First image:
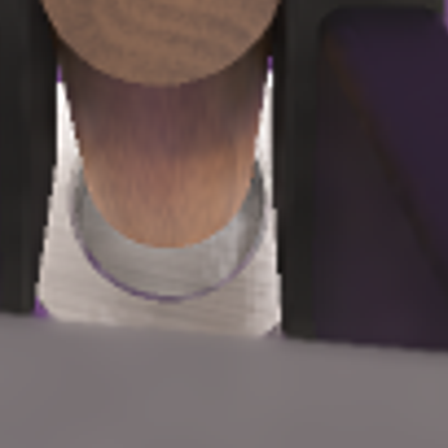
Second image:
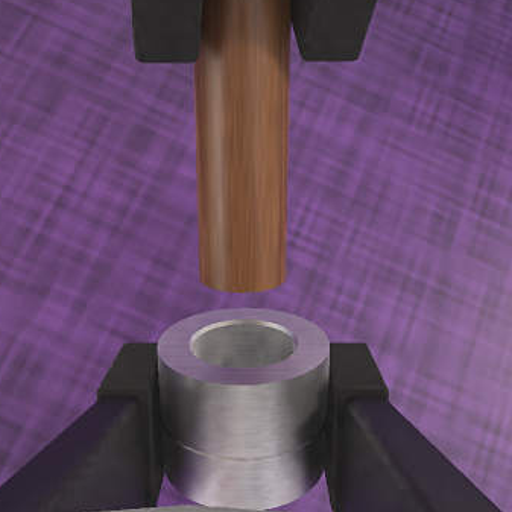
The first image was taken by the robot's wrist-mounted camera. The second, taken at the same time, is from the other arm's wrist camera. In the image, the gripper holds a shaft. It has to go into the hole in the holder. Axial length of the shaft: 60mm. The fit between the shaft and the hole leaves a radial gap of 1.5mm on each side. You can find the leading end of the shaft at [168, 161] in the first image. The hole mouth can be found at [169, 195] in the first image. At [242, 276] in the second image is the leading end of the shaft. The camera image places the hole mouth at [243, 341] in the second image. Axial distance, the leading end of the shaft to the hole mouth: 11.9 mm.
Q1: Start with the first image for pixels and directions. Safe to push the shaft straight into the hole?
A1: Yes. It's lined up and straight, so guide it straight in.
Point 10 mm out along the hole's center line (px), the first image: [168, 174]
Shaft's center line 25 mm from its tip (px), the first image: [165, 96]
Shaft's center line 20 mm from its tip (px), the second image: [242, 159]
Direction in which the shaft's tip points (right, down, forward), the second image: [0.00, 0.94, 0.33]
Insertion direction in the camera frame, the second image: [0.00, 0.95, 0.33]
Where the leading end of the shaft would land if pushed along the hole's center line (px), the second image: [243, 340]
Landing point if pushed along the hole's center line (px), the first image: [169, 187]
